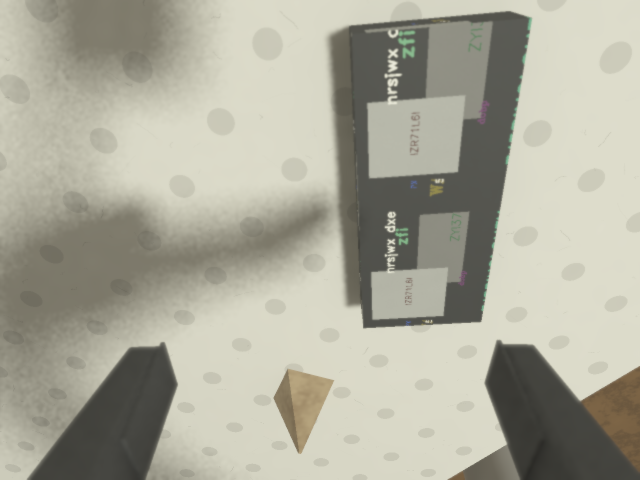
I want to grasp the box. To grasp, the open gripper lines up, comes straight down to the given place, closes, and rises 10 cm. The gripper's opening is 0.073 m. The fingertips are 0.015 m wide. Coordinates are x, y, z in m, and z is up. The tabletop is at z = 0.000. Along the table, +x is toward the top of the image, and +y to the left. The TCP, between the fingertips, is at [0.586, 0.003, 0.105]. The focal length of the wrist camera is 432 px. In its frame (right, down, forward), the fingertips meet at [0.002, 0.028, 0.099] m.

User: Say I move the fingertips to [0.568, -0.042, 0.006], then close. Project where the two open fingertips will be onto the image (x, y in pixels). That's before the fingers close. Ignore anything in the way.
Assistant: [346, 215] and [512, 213]

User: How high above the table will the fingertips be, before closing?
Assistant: 0.006 m

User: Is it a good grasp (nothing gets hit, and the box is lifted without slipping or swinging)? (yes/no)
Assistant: yes
